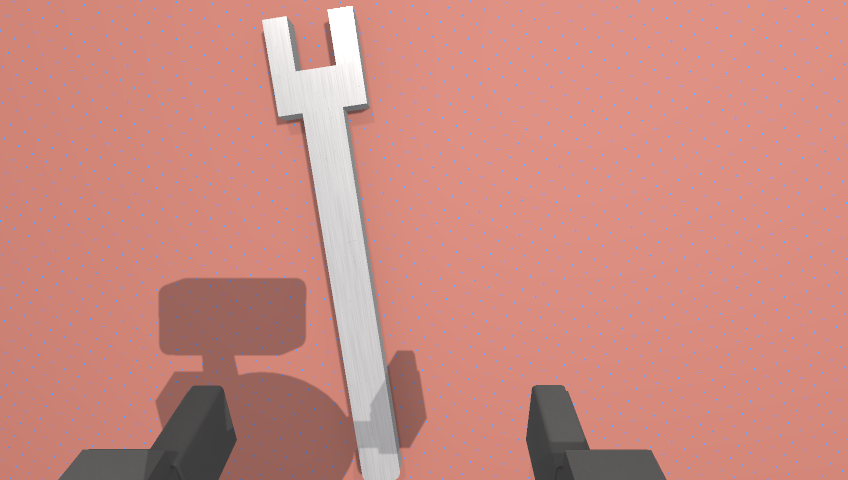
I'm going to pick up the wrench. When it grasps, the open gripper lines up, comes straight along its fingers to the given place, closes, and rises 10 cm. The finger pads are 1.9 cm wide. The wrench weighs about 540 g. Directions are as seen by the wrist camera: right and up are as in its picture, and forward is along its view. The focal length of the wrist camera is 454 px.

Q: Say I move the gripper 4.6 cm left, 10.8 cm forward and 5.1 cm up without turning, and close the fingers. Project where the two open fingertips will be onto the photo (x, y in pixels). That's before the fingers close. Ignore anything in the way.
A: (229, 237) and (390, 236)

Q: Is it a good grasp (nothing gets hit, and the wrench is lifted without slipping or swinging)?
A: Yes.

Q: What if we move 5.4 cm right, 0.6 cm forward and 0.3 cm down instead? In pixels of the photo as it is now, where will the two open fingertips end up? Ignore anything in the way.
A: (420, 414) and (704, 414)

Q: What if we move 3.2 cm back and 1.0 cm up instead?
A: (167, 424) and (563, 424)
